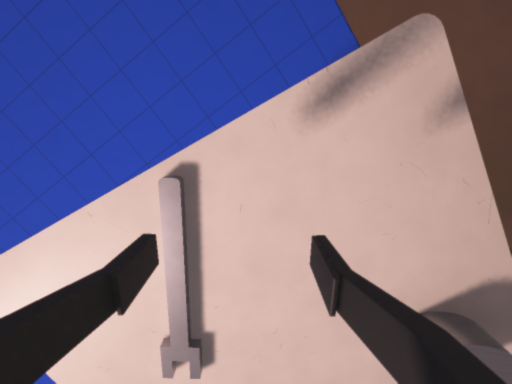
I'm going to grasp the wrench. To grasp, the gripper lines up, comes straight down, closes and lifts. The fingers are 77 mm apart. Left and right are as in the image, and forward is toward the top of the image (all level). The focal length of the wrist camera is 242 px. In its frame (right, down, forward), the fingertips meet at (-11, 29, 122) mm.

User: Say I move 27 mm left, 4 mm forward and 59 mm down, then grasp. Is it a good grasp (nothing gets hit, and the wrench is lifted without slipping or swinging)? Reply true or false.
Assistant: true
